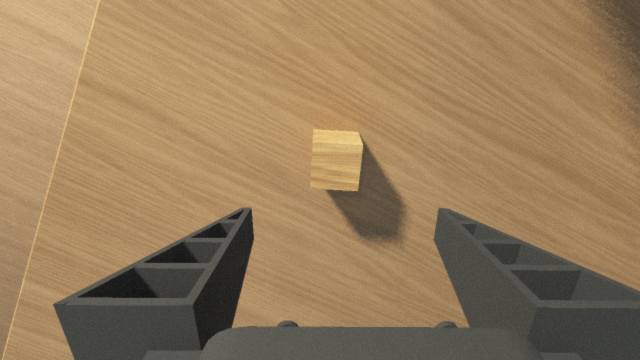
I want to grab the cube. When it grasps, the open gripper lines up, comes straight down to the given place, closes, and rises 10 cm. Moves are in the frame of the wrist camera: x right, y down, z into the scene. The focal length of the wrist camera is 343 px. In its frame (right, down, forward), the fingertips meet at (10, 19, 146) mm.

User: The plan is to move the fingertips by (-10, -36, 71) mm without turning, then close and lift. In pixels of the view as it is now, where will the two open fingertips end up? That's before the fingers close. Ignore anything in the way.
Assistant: (259, 152) and (382, 153)

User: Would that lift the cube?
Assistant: Yes.

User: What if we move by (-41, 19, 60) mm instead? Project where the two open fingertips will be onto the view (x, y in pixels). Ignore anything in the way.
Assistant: (204, 242) and (334, 243)

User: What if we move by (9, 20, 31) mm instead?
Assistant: (282, 254) and (434, 255)

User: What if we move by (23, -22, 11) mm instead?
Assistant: (307, 173) and (477, 174)

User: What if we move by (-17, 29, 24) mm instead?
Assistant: (227, 275) and (384, 276)

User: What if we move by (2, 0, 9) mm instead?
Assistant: (260, 221) and (433, 222)

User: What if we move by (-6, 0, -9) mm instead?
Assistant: (234, 226) and (429, 227)

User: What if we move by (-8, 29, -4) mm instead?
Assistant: (231, 295) and (419, 296)
